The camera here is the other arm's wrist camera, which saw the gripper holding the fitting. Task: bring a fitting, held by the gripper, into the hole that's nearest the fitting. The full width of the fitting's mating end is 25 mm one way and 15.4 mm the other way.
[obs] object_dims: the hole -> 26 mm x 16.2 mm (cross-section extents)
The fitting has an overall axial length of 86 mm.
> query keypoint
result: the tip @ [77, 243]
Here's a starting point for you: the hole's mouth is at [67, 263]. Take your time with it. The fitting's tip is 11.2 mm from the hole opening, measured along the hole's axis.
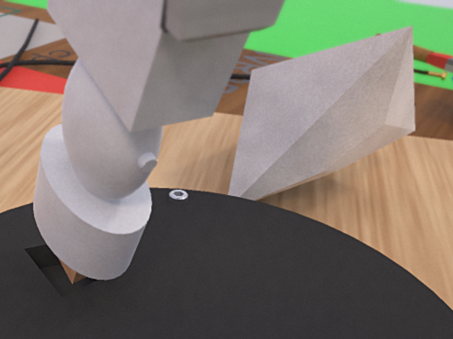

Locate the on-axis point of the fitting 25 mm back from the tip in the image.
[94, 180]

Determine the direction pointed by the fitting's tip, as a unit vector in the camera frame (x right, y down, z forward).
[-0.22, 0.56, 0.80]

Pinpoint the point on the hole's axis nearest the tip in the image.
[65, 231]

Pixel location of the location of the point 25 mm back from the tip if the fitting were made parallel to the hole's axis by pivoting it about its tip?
[73, 158]

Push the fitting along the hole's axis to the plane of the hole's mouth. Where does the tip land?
[78, 276]

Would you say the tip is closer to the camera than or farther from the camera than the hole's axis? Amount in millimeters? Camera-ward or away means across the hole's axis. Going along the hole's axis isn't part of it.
7 mm closer

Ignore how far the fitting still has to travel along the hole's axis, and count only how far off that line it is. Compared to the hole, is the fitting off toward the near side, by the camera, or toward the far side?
Toward the near side, 7 mm.

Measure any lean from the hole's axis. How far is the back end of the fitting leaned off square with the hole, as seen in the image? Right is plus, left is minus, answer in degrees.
10°

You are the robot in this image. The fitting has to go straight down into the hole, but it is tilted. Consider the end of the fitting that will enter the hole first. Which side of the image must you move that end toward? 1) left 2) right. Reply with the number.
2

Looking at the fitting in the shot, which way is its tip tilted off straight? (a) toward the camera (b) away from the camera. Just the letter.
b

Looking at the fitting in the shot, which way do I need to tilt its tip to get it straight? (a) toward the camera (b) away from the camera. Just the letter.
a

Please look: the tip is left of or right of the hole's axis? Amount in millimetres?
3 mm right

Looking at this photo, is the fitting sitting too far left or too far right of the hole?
It's sitting too far right.
